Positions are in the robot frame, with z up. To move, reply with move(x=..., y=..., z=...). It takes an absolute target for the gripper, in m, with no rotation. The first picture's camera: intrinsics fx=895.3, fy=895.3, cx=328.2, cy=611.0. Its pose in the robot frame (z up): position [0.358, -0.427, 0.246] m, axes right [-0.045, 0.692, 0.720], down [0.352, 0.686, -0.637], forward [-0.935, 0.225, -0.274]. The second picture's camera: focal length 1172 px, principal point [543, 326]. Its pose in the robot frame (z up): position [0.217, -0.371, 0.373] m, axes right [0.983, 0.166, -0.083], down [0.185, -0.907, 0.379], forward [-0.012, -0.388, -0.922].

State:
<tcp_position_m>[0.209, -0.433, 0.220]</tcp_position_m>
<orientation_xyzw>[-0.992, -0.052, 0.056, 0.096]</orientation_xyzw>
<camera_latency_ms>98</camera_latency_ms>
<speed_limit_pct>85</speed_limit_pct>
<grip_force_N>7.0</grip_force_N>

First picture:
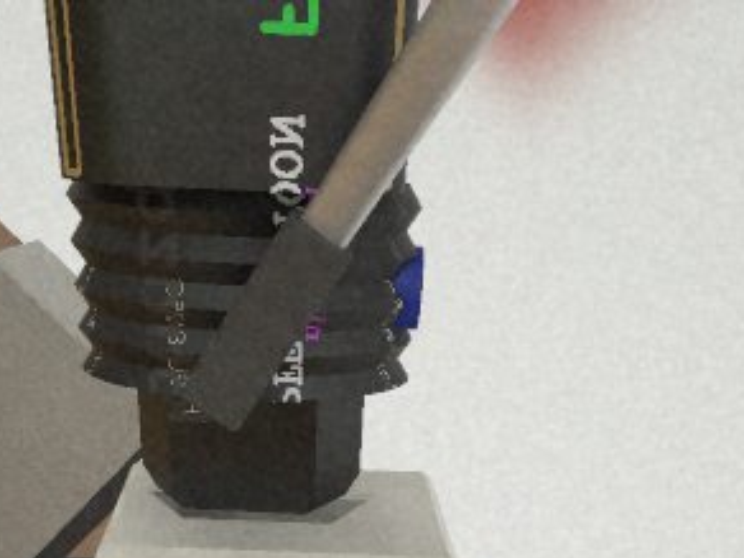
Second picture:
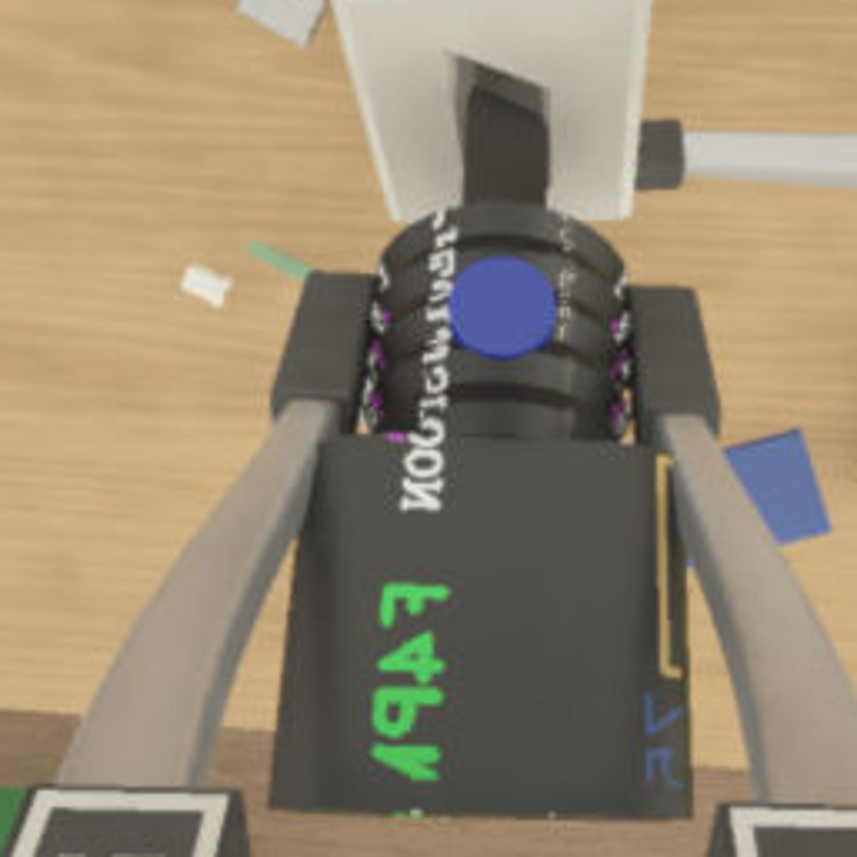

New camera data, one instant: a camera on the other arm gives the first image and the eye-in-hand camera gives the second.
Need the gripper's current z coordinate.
0.220 m
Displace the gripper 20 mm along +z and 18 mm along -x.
move(x=0.191, y=-0.433, z=0.240)
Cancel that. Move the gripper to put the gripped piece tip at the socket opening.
move(x=0.208, y=-0.431, z=0.221)
